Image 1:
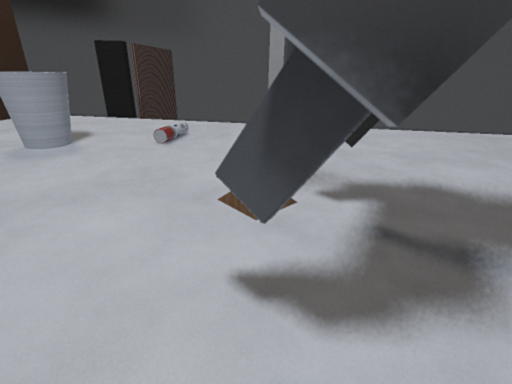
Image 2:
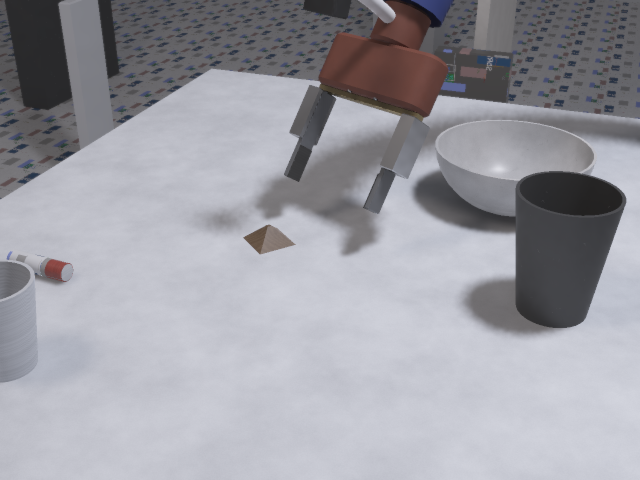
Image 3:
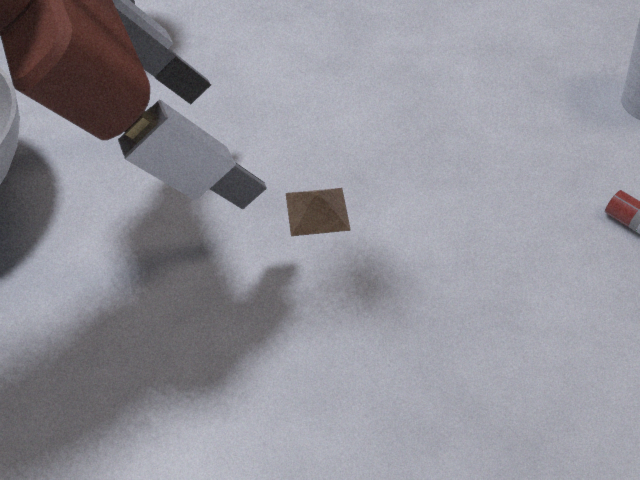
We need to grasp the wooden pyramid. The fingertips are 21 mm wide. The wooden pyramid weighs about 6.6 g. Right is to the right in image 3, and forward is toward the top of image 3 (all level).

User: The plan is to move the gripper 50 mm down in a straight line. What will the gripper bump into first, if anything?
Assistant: The table
